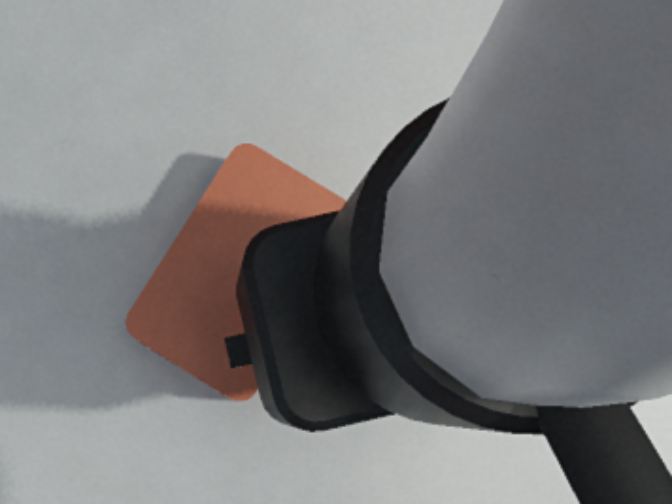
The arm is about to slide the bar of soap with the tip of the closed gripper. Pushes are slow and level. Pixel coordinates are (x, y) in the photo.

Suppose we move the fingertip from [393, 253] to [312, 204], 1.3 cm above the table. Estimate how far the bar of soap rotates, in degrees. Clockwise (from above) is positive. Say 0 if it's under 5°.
-30
